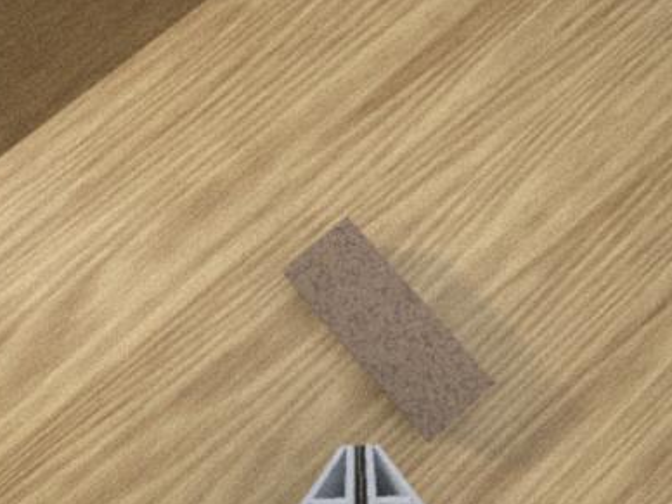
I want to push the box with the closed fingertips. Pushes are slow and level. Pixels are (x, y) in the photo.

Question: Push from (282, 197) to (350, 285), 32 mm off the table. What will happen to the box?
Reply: It slides along with almost no turn.
